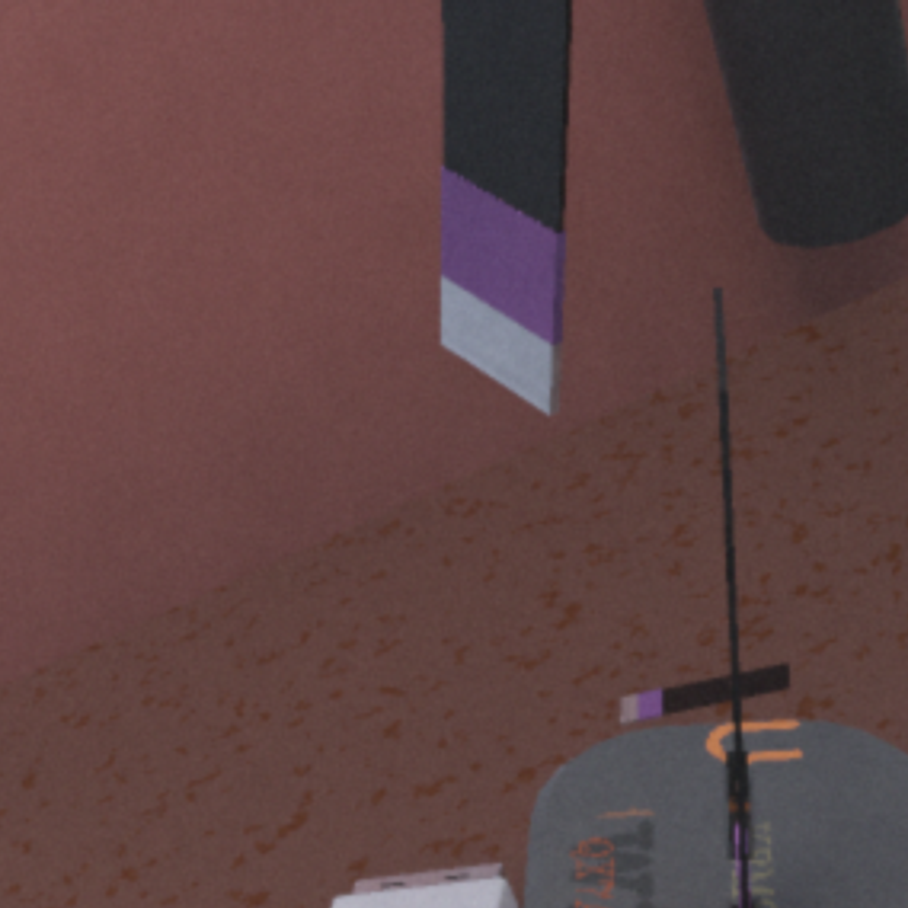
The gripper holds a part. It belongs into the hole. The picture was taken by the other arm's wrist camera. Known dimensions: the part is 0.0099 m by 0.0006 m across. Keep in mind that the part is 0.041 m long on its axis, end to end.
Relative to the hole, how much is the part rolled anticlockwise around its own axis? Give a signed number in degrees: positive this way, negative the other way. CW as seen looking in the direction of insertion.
+40

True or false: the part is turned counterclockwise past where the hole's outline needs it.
True

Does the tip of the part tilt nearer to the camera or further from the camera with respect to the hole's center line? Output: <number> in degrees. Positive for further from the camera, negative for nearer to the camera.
+1

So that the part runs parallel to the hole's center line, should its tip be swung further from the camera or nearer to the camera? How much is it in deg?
Nearer, 1°

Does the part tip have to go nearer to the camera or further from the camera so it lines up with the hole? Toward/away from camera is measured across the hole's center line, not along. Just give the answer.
Nearer

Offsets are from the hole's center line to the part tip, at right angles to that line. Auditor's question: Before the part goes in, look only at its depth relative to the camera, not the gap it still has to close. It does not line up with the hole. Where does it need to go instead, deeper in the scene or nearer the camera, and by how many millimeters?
Nearer the camera, 8.2 mm

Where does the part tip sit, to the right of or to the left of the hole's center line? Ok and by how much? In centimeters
Left, 1.18 cm

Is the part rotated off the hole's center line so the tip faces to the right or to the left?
Left

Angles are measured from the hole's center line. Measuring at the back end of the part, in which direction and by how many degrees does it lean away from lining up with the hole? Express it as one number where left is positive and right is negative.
-8°

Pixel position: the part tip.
[499, 377]

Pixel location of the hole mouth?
[739, 800]

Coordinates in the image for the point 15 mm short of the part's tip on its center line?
[503, 99]

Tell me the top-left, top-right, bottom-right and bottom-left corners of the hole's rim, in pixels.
[725, 748], [747, 746], [753, 855], [730, 857]

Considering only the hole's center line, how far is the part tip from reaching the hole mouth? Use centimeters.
2.47 cm

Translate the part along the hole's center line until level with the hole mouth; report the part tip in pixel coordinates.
[545, 736]

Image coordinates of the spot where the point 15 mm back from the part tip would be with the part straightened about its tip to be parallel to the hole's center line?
[463, 98]

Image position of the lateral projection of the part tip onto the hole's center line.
[722, 430]

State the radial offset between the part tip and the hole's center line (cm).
1.43 cm
